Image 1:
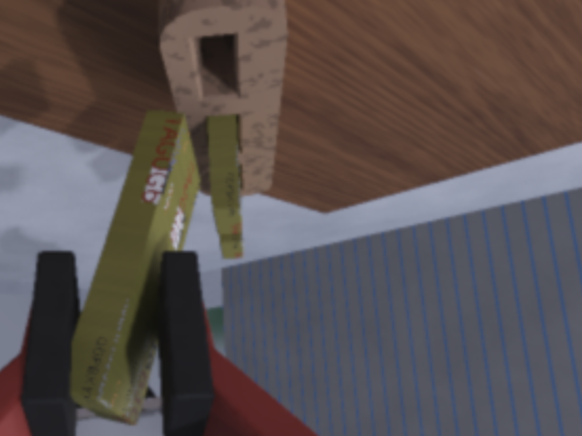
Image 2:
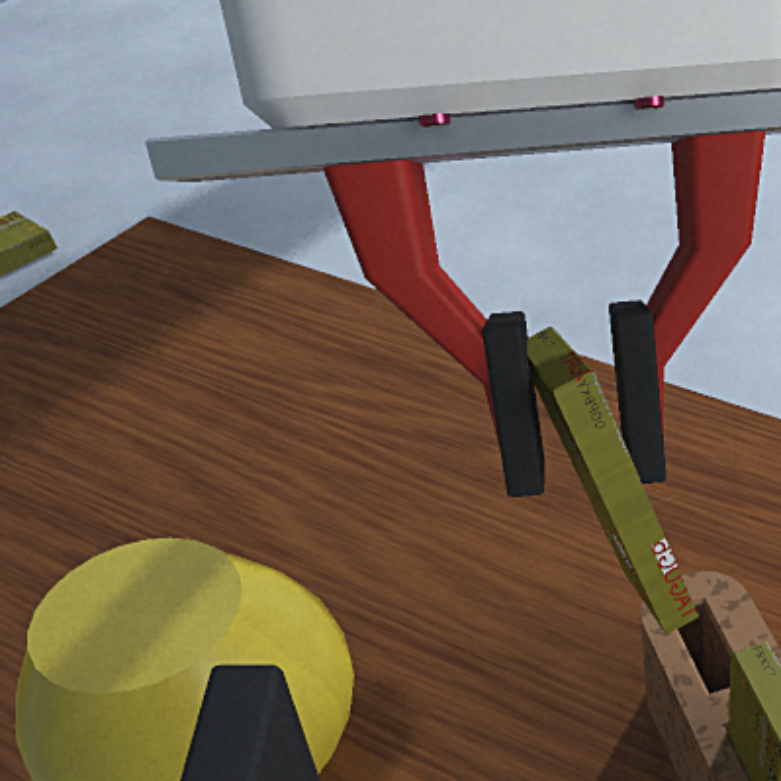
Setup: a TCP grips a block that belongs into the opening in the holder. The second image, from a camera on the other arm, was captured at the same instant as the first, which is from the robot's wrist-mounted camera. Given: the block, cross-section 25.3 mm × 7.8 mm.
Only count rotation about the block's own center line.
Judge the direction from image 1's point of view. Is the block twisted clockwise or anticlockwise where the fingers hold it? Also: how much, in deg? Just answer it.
16 degrees anticlockwise
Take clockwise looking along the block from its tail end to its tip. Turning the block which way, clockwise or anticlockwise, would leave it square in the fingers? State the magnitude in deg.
16 degrees clockwise
